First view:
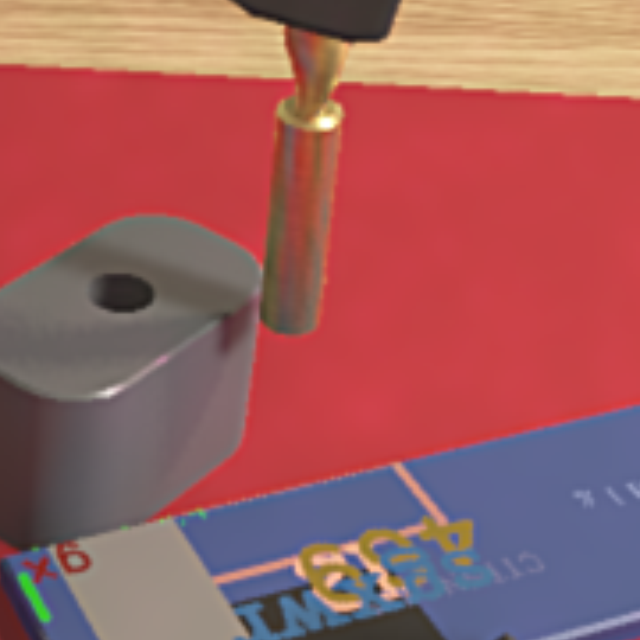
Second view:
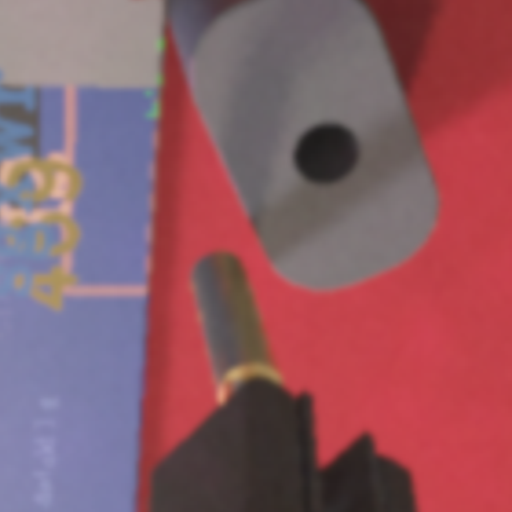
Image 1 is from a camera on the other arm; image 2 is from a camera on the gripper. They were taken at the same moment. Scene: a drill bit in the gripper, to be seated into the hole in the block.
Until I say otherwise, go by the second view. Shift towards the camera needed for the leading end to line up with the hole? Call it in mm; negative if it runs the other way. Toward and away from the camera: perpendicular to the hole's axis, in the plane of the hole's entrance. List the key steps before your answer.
The second view: leading end at [218, 274], hole at [326, 153]
The first view: leading end at [289, 321], hole at [120, 292]
Let g be the gap along the axis, d the offset away from the second view's camera, and s the offset to the right in the second view
s ≈ -17.9 mm
In the second view it looks 7.7 mm out along the axis: 0.46 g + 0.88 d + 0.1 s = 7.7
In the first view it looks -1.8 mm out along the axis: 0.82 g + 0.44 d + 0.37 s = -1.8
Solving: g = 0.1 mm, d = 10.7 mm
Answer: 10.7

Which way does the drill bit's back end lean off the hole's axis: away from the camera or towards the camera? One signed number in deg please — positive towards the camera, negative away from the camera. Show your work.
Leading end at [218, 274]
20 mm back along its center line: [239, 350]
If it were straight, that would be at [241, 358]
The difference has a component of 8.4 px towards the camera
At about 7.25 px/mm, that's 8.4 / 7.25 = 1.2 mm
Its back end leans asin(1.2 / 20) = 3° that way, so its leading end points away from the camera
Answer: 3
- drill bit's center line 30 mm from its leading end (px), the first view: [309, 109]
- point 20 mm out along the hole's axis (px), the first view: [132, 153]
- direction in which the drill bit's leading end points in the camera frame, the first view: [0.01, 0.81, 0.59]
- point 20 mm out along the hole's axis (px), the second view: [362, 228]
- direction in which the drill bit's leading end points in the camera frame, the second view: [-0.13, -0.45, 0.89]
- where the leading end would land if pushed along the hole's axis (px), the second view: [217, 272]
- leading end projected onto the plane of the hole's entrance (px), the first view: [288, 323]
